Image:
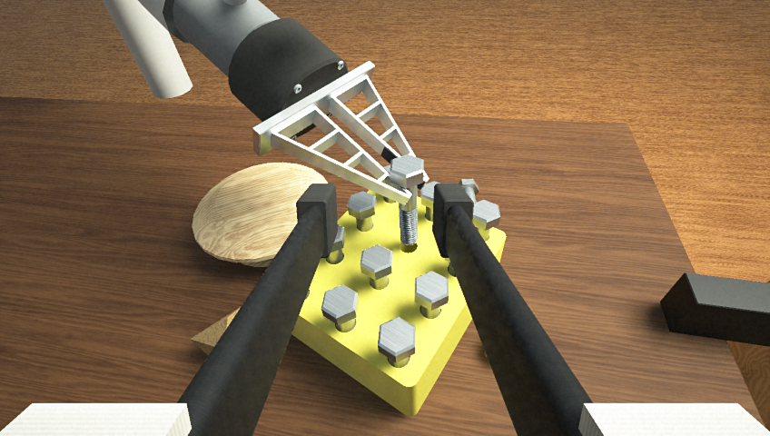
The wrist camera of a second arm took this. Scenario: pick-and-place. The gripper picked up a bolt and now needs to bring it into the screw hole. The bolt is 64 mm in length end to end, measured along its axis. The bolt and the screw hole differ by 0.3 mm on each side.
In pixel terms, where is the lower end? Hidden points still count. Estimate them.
[408, 239]

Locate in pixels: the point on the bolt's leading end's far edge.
[408, 232]

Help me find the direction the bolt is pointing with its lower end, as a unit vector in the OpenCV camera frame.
[0.06, 0.70, 0.72]

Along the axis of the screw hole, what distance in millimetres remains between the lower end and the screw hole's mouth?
6.5 mm

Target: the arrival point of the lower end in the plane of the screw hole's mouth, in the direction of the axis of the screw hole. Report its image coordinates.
[409, 245]

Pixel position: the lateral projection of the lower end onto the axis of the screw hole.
[408, 239]

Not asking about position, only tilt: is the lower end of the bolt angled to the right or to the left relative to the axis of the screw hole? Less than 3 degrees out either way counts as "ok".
ok

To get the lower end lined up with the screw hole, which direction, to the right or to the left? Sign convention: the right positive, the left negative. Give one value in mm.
-0.5

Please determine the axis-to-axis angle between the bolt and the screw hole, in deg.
0 degrees
